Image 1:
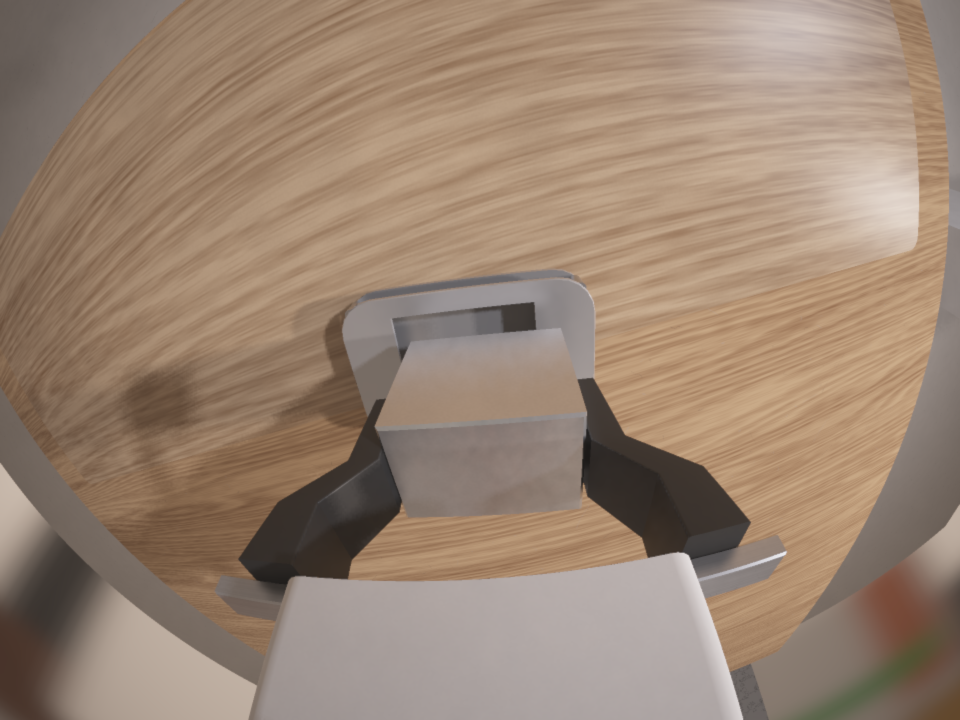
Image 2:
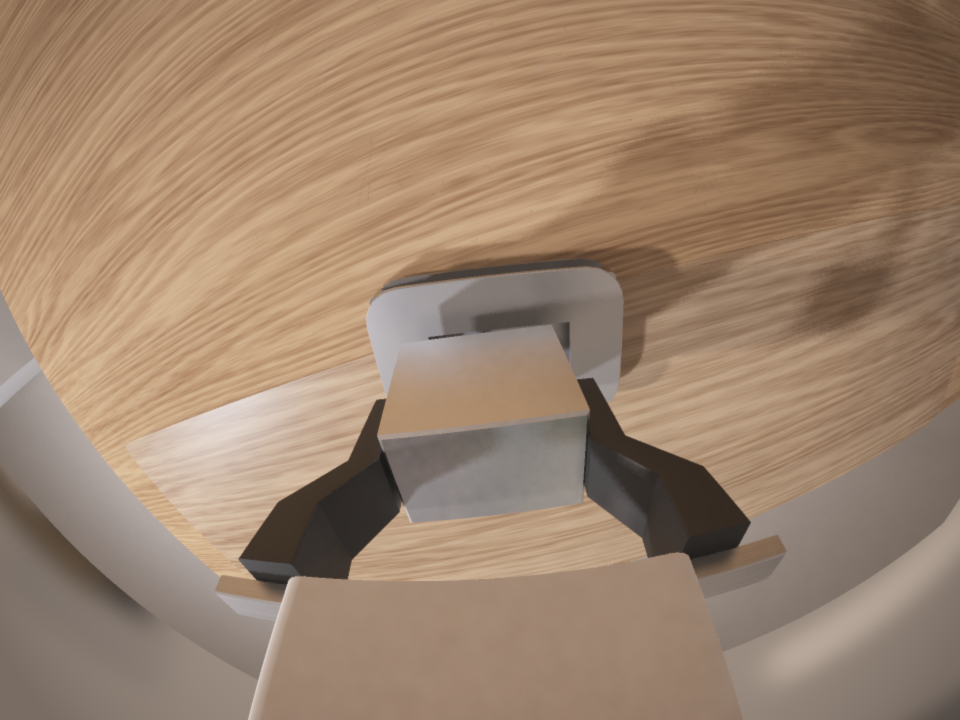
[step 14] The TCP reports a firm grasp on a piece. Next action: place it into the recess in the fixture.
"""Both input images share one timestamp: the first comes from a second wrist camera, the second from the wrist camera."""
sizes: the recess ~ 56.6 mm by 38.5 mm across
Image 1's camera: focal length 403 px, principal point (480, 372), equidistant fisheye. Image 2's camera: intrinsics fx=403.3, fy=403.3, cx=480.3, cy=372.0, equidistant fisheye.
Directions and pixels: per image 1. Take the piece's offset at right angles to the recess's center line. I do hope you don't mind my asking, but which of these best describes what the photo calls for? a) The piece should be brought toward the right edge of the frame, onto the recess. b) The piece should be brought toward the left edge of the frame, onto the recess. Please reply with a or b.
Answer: b
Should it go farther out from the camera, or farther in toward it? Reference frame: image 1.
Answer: Farther in toward the camera, 4.3 mm.
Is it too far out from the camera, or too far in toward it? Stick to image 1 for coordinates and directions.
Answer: Too far out from the camera, 4.3 mm.
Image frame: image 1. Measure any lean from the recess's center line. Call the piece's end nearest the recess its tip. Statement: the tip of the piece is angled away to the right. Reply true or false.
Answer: true
